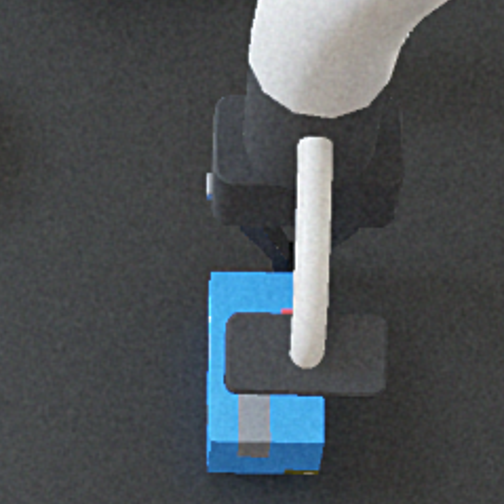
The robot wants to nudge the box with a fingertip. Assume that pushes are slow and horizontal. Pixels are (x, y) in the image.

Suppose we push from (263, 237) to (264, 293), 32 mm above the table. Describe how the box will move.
It slides along with almost no turn.
